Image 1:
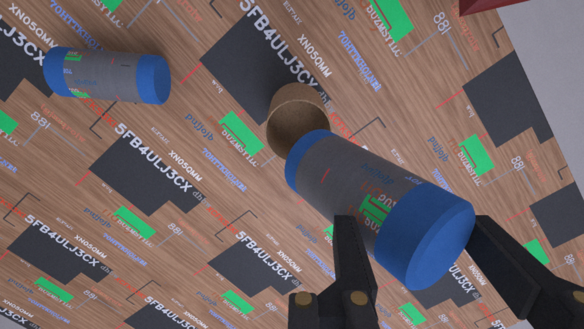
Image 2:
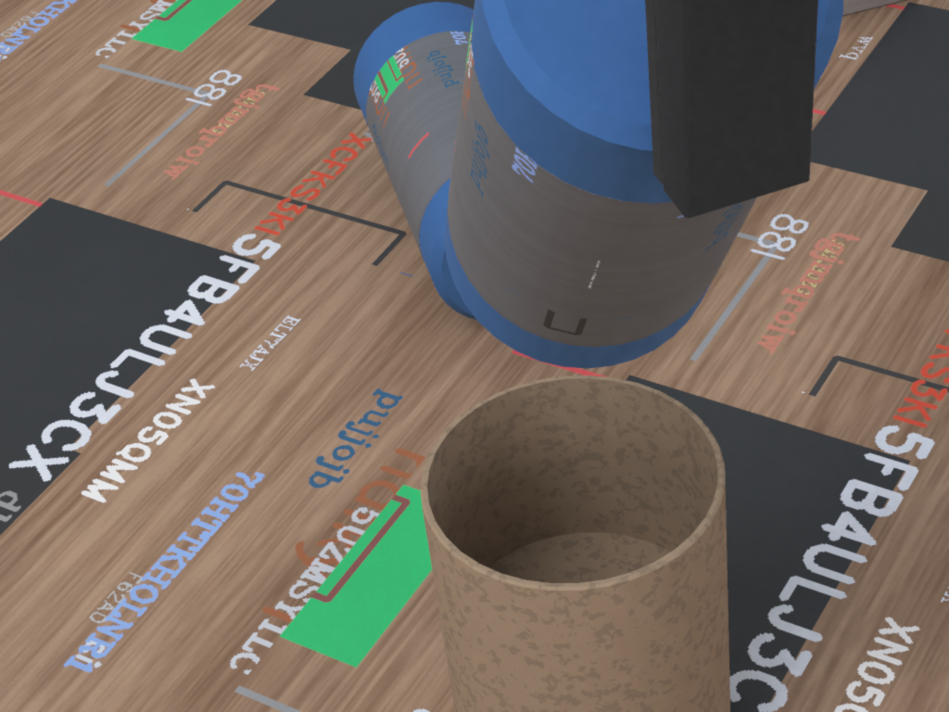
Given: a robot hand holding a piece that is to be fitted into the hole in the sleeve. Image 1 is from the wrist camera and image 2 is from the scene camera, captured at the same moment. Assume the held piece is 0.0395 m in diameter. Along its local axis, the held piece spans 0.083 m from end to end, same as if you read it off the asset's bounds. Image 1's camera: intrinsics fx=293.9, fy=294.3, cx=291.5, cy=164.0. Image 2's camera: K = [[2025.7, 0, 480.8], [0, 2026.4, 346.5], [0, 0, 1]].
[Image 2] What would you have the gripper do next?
Swing the piece's tail end 8° to the left and 33° further from the camera, pivoting on its leading end. Shift the piece 0.42 cm to the left and 0.56 cm further from the camera. Then guide it straight in.
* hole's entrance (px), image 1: x=298, y=133
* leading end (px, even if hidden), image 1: x=311, y=160
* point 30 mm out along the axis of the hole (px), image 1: x=299, y=148
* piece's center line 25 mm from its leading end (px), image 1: x=340, y=180
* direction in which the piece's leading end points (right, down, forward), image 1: [-0.55, -0.41, 0.73]
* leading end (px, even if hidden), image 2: x=578, y=242
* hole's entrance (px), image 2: x=571, y=475
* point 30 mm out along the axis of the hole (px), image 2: x=559, y=337
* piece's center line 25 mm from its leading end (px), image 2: x=599, y=178
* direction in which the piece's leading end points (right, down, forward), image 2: [-0.07, 0.30, 0.95]
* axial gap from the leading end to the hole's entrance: 5.25 cm
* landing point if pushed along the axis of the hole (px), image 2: x=599, y=497
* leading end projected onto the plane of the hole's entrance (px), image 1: x=307, y=130
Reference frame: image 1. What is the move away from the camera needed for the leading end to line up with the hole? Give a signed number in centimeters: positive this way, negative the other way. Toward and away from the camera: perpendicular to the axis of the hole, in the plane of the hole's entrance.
0.14
